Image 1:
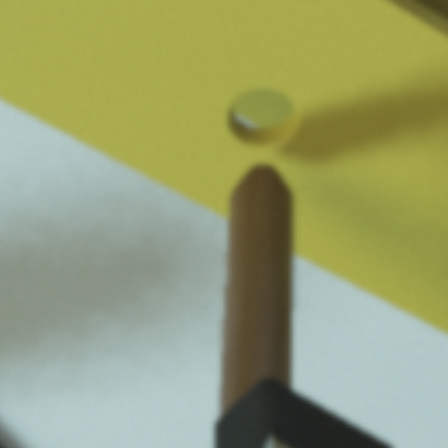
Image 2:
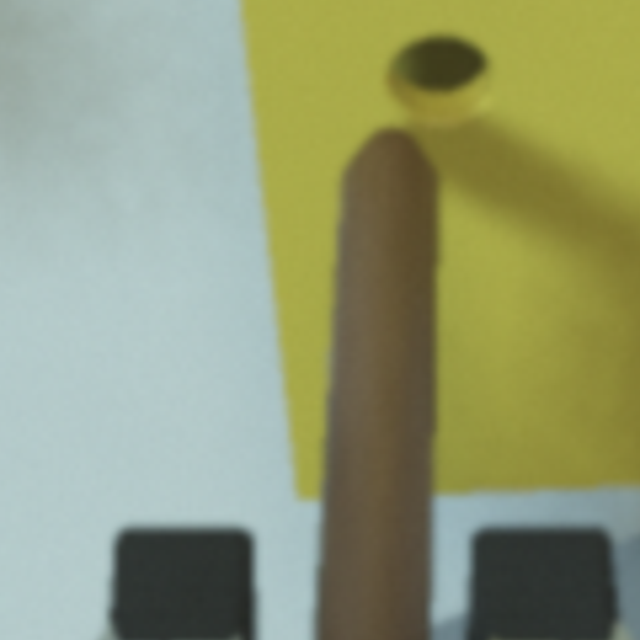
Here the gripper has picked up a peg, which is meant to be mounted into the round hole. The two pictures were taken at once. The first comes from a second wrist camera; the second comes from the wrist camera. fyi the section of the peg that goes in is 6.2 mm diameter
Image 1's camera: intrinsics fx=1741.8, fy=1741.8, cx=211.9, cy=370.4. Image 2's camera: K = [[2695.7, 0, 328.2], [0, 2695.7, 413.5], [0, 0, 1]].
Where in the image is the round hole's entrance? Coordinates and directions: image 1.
(263, 119)

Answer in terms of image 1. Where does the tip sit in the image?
(262, 177)

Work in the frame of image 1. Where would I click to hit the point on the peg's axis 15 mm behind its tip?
(259, 280)

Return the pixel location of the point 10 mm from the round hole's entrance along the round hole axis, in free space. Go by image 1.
(264, 182)

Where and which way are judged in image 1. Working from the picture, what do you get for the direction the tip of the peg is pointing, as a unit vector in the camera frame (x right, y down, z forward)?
[0.04, -0.70, 0.72]

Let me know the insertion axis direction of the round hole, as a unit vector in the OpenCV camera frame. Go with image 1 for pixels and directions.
[0.01, -0.69, 0.73]

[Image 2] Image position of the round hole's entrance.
(441, 80)

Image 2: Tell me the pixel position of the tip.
(391, 148)

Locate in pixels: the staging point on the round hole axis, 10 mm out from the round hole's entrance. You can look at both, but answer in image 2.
(444, 177)

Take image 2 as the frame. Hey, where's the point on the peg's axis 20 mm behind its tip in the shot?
(383, 356)

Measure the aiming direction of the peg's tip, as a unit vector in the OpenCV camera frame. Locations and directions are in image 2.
[0.04, -0.67, 0.74]

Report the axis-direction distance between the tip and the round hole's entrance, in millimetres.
4.1

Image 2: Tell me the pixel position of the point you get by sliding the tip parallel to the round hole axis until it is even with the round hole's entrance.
(390, 110)

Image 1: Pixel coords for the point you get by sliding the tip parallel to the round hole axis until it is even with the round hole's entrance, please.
(262, 152)

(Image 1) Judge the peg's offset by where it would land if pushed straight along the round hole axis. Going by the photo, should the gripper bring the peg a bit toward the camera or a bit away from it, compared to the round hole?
A bit toward the camera, 3.9 mm.

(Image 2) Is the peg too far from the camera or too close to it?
Too far from the camera, by 2.2 mm.
